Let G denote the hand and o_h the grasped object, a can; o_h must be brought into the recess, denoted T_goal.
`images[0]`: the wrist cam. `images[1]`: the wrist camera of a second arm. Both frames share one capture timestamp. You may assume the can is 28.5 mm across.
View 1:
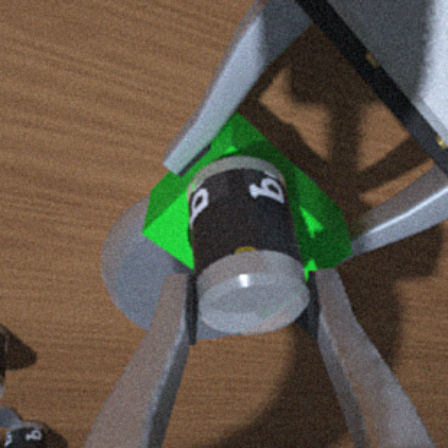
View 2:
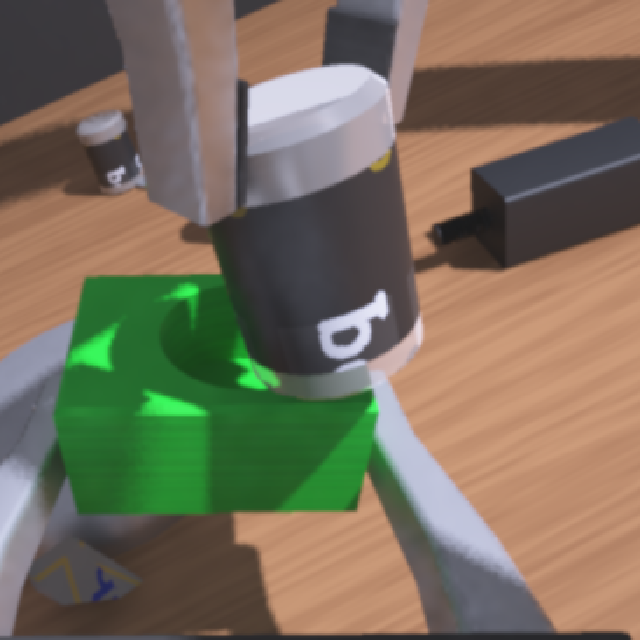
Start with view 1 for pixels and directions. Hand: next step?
Swing the can's rear end 6.6 degrees to the left and 16.7 degrees nearer to the camera, pivoting on its leading end. Move the can 21.2 mm further from the camera. Then push it straight in.
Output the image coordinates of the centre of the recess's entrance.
(237, 235)
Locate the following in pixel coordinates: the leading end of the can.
(235, 188)
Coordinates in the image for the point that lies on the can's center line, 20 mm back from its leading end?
(244, 242)
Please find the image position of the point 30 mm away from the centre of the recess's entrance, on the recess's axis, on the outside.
(238, 295)
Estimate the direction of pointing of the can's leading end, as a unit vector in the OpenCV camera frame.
[-0.15, -0.85, 0.51]
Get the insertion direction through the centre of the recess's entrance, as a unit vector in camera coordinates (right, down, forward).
[-0.05, -0.66, 0.75]
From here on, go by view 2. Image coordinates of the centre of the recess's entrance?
(243, 332)
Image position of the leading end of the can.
(336, 353)
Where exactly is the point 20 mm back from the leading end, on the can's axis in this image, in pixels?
(311, 247)
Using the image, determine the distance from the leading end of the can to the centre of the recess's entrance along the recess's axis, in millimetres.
6.7
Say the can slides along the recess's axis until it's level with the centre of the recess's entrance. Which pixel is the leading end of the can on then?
(331, 383)
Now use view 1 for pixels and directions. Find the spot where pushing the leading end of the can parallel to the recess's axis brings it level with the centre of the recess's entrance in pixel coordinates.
(235, 176)
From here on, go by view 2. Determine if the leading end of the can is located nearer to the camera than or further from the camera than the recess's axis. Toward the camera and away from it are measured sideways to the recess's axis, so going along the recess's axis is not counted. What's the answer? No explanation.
nearer
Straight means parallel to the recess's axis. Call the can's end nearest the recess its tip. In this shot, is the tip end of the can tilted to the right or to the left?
It's tilted to the right.
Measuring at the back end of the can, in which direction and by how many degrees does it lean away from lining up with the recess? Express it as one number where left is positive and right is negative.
+17.1°
